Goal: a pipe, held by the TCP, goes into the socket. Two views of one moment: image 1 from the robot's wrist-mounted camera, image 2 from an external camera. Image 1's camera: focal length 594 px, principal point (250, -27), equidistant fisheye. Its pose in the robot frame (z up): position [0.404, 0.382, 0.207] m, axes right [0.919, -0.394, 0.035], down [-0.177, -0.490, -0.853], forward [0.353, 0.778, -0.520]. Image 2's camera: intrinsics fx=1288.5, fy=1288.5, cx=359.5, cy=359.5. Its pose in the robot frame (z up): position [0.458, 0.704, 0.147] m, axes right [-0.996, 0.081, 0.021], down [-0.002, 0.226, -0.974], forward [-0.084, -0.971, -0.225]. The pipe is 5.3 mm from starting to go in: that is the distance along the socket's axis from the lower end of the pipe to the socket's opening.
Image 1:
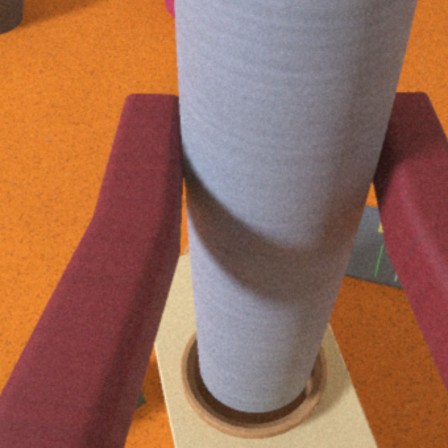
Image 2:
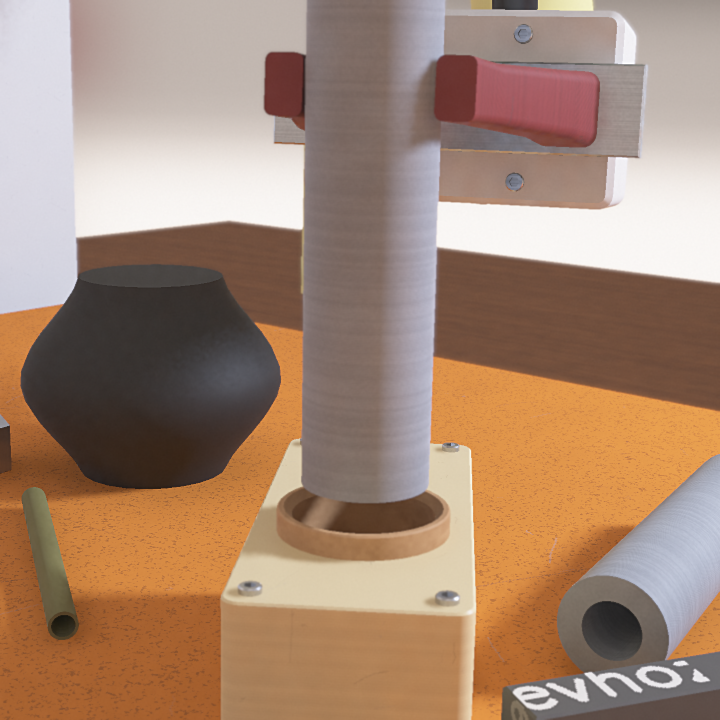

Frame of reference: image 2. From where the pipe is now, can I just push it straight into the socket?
Yes. It's lined up and straight, so guide it straight in.
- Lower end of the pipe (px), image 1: (255, 362)
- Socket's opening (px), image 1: (254, 367)
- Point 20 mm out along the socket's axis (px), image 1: (258, 338)
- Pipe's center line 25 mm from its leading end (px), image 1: (260, 323)
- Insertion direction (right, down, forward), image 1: [-0.04, 0.85, 0.52]
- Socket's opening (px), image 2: (363, 505)
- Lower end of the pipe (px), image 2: (364, 481)
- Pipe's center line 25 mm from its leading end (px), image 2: (367, 372)
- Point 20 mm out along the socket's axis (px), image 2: (365, 418)
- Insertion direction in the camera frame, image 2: [-0.02, 0.97, 0.22]
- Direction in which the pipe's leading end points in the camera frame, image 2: [-0.02, 0.97, 0.22]
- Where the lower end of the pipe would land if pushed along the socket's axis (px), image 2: (364, 504)
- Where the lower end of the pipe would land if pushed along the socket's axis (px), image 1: (254, 369)
